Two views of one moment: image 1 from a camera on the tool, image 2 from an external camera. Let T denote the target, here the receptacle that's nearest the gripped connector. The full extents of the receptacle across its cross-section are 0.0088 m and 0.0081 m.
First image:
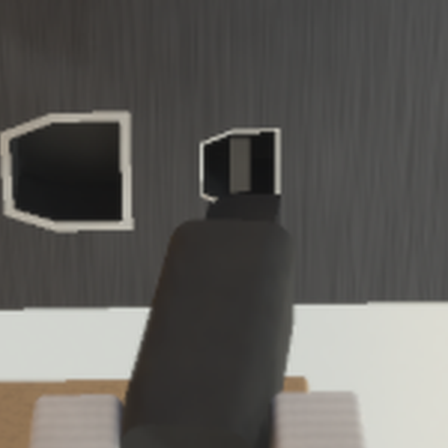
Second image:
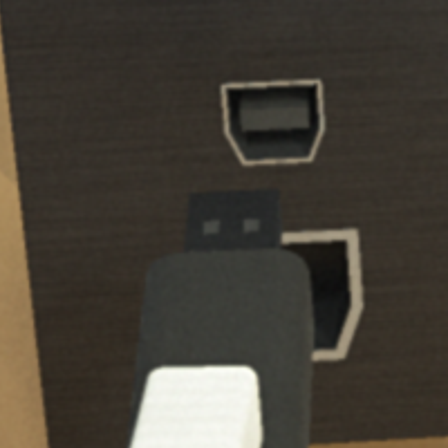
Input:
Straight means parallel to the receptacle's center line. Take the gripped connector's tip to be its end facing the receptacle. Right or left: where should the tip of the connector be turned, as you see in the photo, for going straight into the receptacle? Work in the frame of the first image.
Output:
left

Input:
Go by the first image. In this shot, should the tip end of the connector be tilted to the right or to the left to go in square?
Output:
It should be tilted to the left.

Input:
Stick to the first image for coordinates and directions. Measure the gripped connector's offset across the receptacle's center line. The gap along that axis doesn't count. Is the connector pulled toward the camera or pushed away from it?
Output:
pulled

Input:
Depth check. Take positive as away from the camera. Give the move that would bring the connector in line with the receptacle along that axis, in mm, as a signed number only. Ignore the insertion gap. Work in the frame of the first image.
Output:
+2.5
